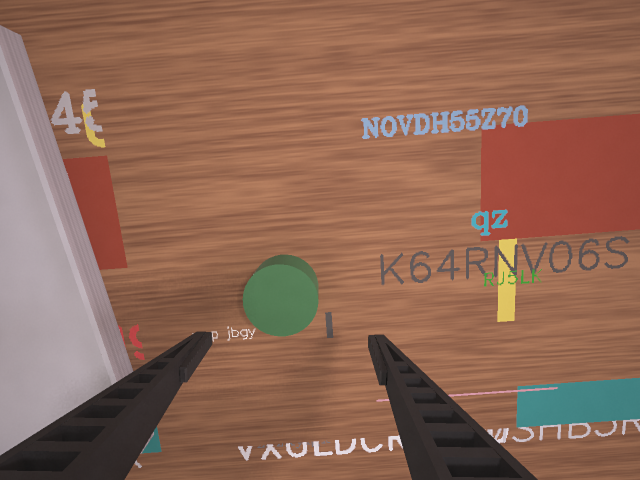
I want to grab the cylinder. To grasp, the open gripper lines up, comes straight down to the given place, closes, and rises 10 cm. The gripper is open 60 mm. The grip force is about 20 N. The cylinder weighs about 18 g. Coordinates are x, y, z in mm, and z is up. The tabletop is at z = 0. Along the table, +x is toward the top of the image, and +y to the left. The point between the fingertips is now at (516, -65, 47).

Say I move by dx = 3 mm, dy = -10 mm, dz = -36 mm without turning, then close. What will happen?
A finger hits the cylinder on the way in.
